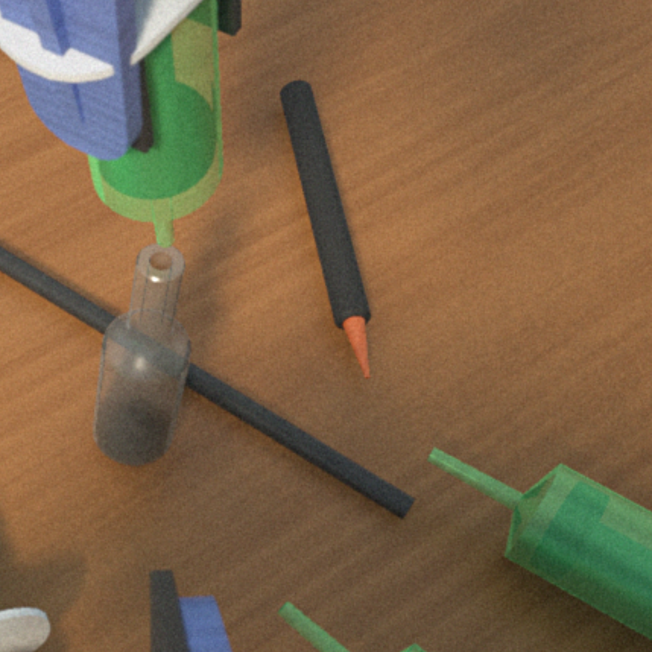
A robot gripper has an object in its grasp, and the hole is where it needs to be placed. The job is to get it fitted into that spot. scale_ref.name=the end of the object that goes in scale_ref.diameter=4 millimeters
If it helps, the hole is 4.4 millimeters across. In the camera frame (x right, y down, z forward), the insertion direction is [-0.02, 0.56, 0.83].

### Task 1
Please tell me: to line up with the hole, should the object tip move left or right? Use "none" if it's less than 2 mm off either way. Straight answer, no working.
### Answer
none
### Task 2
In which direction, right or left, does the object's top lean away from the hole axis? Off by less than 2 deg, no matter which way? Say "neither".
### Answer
left
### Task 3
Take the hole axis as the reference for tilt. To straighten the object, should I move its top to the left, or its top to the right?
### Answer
Top to the right
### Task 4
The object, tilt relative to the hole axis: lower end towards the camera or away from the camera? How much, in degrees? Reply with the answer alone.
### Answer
away, 8.3 deg
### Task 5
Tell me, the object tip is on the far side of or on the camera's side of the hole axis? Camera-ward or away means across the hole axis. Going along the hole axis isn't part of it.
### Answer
far side
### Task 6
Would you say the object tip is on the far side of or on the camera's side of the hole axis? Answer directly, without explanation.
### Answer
far side
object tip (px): (165, 240)
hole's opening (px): (161, 261)
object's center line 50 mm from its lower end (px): (143, 59)
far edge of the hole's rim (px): (162, 251)
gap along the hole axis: 2.6 mm
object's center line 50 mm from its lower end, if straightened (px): (201, 28)
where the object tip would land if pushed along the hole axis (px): (164, 249)
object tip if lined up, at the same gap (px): (162, 252)
